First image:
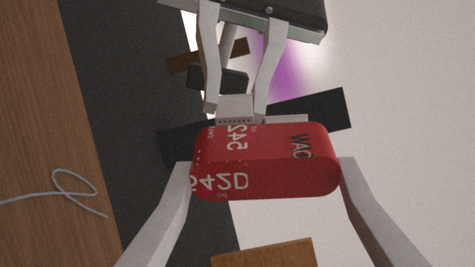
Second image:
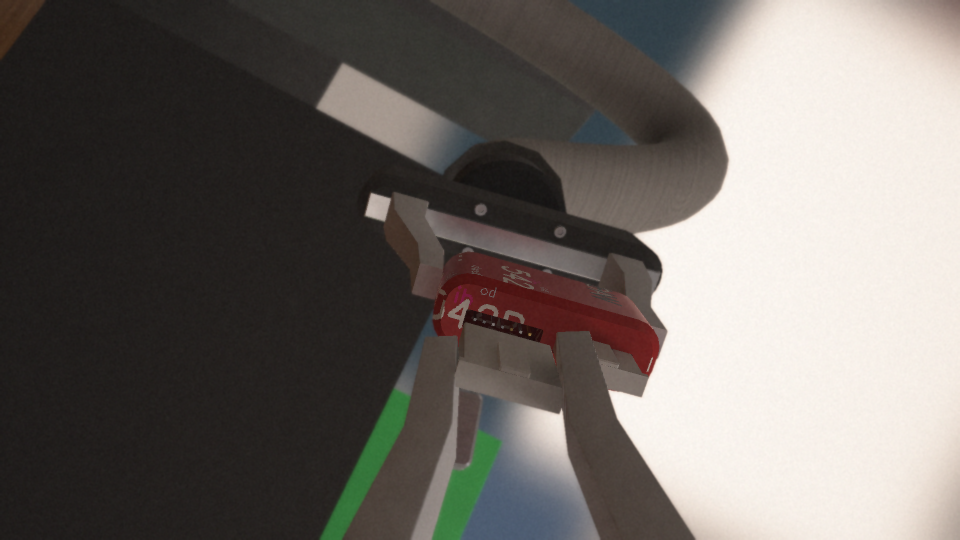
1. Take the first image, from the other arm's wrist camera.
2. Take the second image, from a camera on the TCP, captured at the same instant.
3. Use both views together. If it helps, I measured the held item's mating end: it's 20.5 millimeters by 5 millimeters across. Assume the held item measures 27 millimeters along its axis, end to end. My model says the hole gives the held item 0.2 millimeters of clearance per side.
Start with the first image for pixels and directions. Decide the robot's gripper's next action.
Move the held item 1.2 mm to the right and 4.0 mm nearer to the camera. Then guide it straight in.

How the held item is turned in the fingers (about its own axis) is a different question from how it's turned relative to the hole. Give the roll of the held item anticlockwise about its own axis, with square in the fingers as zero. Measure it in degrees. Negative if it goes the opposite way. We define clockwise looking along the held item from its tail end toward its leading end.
-19
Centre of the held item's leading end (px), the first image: x=234, y=121
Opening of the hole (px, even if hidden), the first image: x=236, y=139
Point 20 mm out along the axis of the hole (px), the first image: x=236, y=118
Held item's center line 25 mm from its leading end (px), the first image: x=234, y=99
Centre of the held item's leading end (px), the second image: x=504, y=343
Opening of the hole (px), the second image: x=502, y=328
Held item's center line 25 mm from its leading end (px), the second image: x=509, y=384
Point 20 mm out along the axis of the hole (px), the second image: x=505, y=354
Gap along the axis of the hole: 23.9 mm
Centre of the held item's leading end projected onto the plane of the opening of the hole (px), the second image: x=501, y=313
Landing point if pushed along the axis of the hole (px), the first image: x=233, y=146
